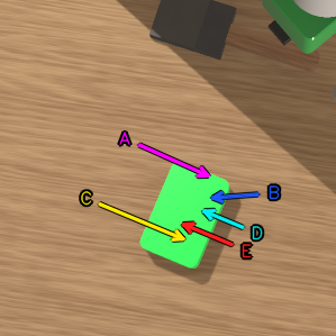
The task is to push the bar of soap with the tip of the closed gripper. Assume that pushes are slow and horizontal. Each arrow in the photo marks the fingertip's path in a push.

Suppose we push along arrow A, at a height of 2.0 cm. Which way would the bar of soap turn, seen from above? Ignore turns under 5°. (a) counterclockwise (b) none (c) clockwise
c
